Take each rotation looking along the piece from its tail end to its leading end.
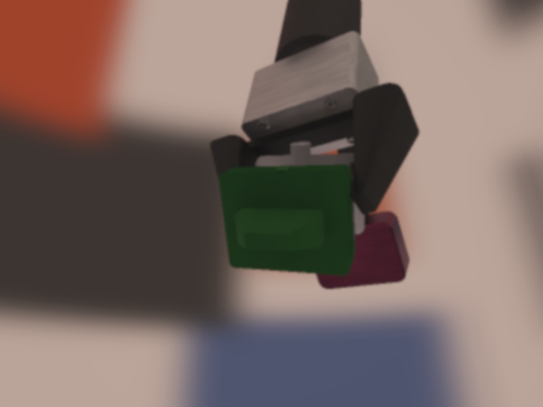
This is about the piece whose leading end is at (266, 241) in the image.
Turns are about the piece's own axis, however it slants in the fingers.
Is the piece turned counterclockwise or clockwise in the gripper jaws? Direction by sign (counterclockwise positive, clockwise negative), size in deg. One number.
13.5
